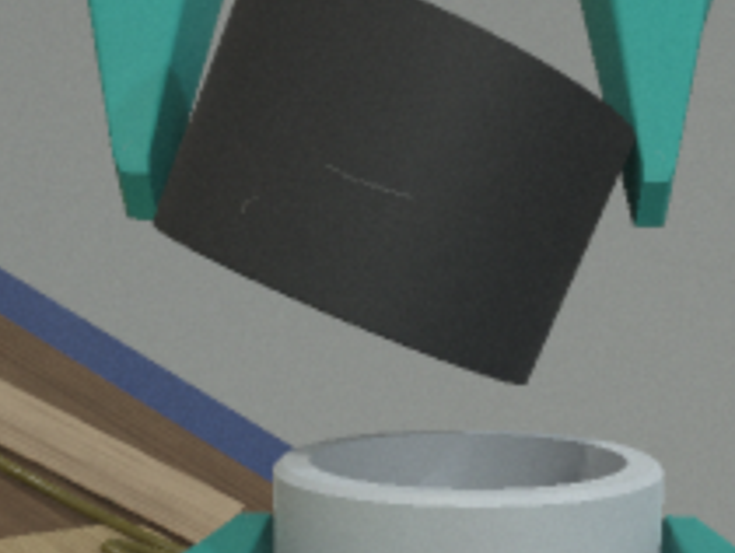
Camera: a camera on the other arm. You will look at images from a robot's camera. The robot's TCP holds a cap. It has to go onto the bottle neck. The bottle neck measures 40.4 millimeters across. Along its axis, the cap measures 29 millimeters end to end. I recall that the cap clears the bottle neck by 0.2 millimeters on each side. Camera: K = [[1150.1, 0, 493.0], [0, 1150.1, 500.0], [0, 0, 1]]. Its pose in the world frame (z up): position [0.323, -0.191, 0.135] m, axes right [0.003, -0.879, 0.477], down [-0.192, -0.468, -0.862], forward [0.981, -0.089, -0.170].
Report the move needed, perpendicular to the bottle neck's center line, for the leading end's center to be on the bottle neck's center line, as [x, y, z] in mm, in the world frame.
[-11.6, -12.7, 6.4]

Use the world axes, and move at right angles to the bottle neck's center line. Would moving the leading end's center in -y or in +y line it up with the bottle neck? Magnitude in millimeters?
12.7 mm -y

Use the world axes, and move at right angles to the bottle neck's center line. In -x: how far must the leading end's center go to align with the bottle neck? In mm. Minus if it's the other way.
11.6

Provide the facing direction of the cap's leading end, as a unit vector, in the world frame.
[-0.01, -0.08, -1.00]

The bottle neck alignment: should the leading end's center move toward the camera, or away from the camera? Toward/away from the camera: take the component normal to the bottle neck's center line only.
Toward

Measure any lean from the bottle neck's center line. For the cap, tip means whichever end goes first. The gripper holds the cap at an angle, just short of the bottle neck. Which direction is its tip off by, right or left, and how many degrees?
Left, 23 degrees

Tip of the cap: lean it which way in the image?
Right

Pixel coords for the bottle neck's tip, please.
[469, 457]

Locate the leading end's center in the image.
[345, 305]

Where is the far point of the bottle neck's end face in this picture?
[460, 429]

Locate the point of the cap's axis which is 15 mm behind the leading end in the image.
[397, 177]

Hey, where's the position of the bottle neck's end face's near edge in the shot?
[481, 495]

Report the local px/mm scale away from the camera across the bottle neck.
1.8

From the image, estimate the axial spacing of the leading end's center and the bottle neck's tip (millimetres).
15.0

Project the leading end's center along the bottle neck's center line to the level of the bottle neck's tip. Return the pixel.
[347, 438]

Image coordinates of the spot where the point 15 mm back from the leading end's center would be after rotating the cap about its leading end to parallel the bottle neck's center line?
[343, 165]

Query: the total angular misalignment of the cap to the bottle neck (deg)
23

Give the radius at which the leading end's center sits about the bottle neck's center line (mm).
18.4
